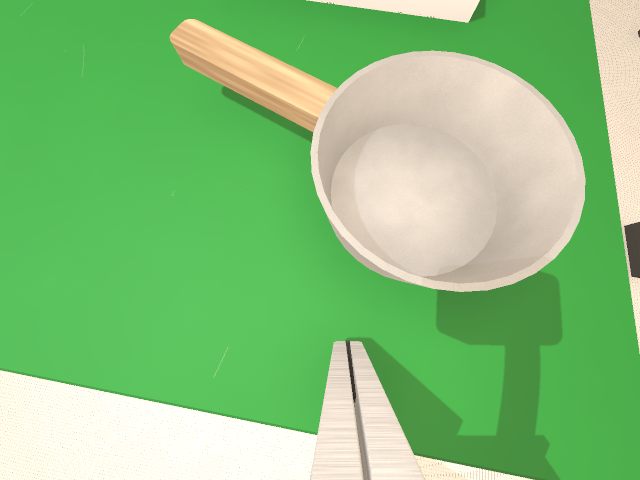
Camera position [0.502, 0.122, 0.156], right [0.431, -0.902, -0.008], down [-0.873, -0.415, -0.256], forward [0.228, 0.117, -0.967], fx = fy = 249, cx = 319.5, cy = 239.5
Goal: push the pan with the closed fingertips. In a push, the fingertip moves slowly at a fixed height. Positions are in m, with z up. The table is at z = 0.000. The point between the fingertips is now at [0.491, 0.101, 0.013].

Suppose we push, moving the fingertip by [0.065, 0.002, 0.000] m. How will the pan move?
It slides along with almost no turn.

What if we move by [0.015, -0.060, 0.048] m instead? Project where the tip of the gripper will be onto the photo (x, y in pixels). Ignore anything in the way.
[541, 402]
